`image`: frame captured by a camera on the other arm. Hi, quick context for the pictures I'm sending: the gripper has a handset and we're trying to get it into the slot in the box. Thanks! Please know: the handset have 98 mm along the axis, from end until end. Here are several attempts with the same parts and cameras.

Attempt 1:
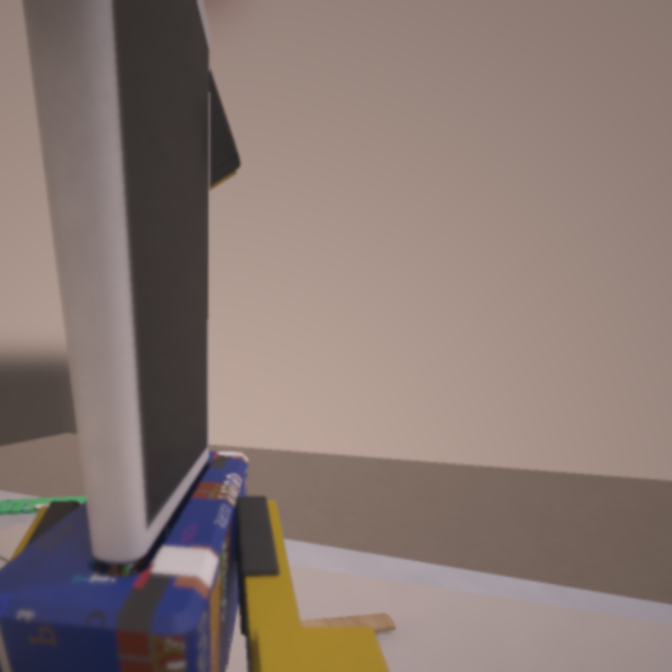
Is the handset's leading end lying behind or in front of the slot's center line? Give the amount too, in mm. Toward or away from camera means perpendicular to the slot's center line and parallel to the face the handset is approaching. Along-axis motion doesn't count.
behind, 0.2 mm
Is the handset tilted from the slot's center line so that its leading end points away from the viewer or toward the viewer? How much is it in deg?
0 degrees
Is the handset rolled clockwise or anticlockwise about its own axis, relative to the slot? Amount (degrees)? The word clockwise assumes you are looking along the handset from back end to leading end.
0 degrees
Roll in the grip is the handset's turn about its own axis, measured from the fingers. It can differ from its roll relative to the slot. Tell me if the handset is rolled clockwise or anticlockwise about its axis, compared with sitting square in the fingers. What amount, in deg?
0 degrees
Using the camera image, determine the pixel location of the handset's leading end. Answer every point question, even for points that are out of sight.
[168, 495]
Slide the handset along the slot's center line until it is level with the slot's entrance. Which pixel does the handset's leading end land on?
[168, 498]

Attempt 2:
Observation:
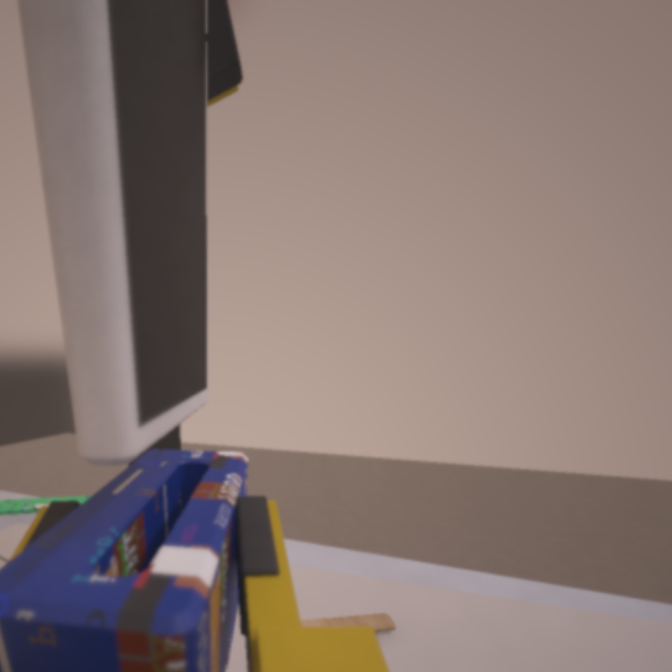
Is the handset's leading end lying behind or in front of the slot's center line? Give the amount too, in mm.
0.0 mm
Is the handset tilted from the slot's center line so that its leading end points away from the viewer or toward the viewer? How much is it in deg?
0 degrees
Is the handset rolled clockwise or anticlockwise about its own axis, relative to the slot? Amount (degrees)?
0 degrees
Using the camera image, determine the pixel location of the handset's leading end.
[164, 424]
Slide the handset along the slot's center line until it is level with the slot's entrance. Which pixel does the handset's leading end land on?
[168, 498]

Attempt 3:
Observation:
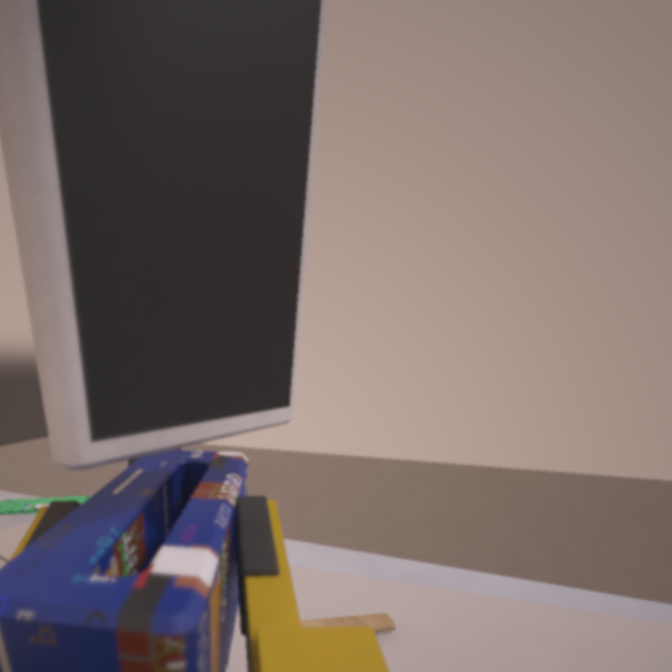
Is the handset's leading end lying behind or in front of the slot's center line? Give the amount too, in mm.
behind, 3.0 mm
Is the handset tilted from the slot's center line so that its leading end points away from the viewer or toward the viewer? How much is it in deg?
0 degrees
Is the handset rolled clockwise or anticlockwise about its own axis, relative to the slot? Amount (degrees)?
clockwise, 35 degrees
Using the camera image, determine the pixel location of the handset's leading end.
[198, 439]
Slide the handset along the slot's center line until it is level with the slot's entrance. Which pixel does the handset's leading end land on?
[199, 493]

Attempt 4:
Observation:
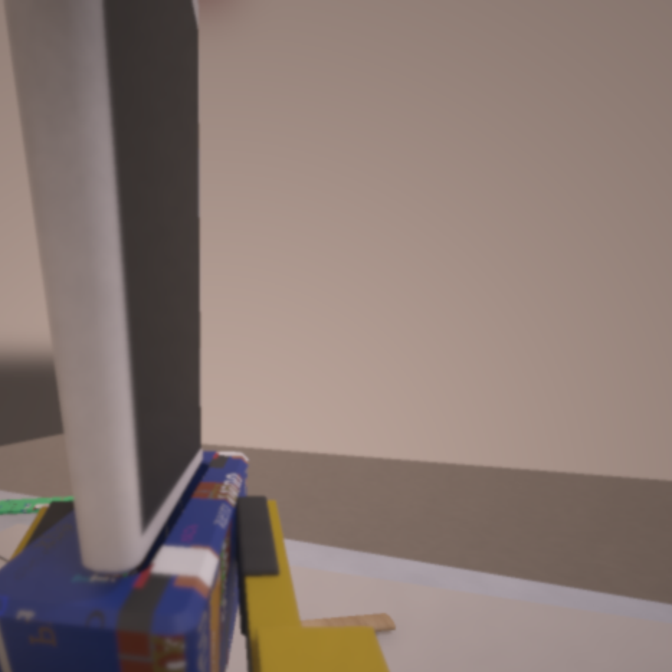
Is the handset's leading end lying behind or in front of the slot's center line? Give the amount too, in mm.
in front, 5.8 mm
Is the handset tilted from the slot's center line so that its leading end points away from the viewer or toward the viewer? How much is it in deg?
toward, 1 degree
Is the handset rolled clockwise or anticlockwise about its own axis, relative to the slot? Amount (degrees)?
anticlockwise, 2 degrees
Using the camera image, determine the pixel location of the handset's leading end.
[161, 498]
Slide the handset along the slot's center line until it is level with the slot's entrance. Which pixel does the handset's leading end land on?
[162, 507]

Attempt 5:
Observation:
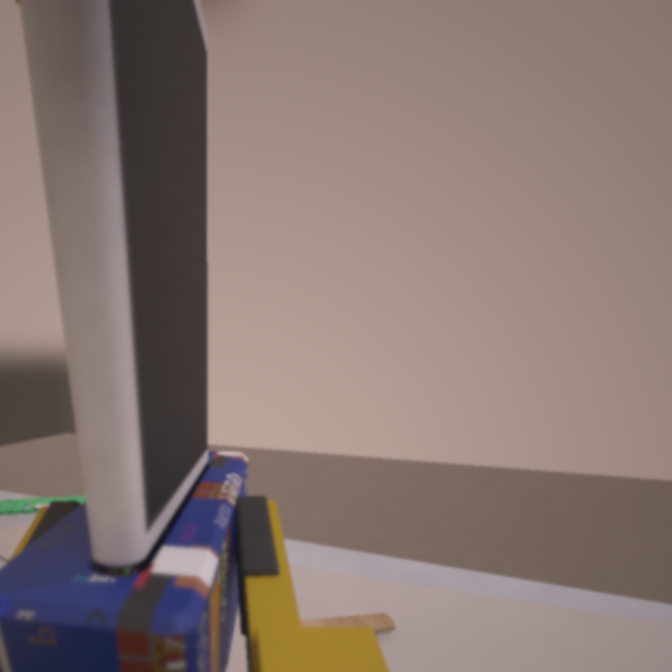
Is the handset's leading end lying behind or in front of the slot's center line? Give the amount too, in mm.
0.0 mm
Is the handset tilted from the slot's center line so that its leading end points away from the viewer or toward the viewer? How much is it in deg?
0 degrees
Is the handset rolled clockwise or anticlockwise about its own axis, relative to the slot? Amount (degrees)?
0 degrees
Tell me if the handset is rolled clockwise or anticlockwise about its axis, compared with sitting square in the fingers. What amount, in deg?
clockwise, 19 degrees
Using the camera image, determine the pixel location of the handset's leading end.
[168, 497]
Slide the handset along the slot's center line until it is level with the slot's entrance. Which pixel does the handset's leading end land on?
[168, 498]

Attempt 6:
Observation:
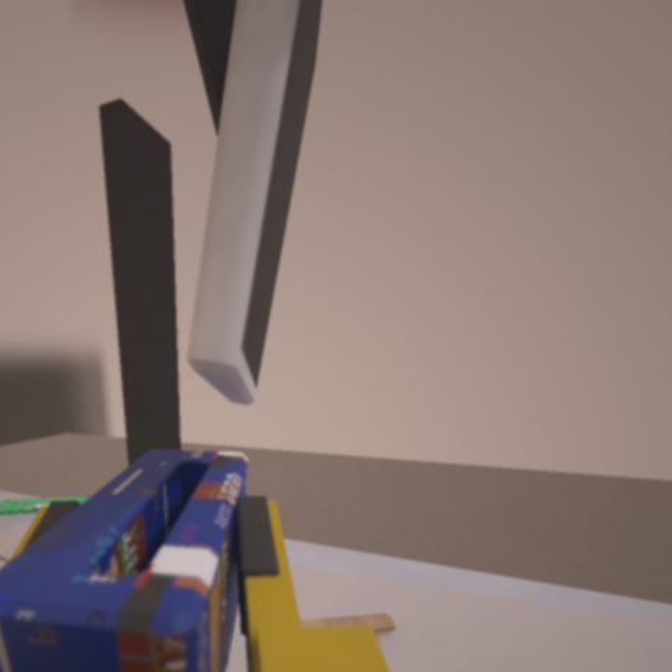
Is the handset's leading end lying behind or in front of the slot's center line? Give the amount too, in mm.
behind, 15.5 mm
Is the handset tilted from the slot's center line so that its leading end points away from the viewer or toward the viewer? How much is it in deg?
toward, 11 degrees
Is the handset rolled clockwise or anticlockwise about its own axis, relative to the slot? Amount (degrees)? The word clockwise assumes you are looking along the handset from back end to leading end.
clockwise, 1 degree
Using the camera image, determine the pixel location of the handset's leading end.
[229, 392]
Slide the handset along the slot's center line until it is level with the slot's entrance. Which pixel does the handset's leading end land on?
[228, 478]

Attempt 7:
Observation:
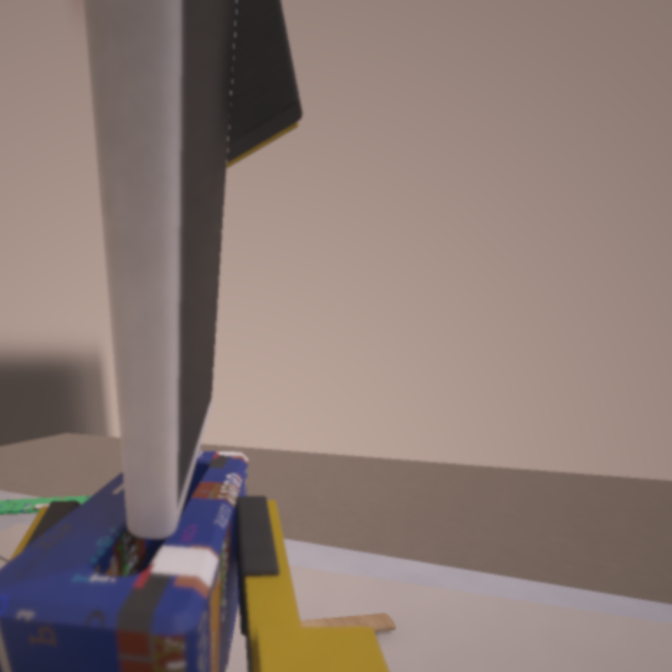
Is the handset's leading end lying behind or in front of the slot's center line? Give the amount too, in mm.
behind, 8.5 mm
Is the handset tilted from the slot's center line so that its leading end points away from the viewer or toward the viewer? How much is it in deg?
away, 13 degrees
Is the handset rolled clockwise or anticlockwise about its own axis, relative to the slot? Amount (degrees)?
anticlockwise, 3 degrees
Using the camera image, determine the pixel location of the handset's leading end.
[180, 455]
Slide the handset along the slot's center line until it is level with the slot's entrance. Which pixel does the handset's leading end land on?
[181, 487]

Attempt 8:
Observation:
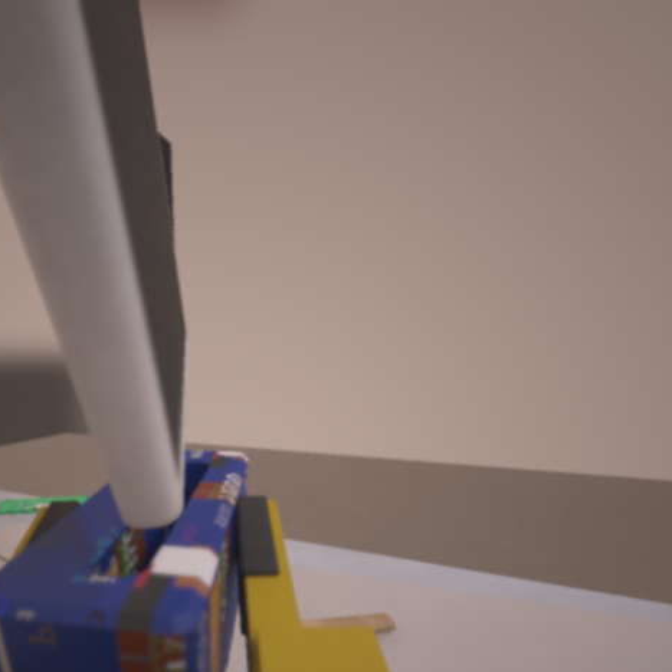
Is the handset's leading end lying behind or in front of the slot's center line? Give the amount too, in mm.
in front, 6.3 mm
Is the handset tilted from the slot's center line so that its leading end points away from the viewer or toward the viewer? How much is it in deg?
away, 20 degrees
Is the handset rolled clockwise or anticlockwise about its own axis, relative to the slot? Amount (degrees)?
anticlockwise, 10 degrees
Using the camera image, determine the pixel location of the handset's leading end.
[165, 412]
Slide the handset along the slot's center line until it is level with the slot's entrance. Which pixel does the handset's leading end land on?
[169, 508]
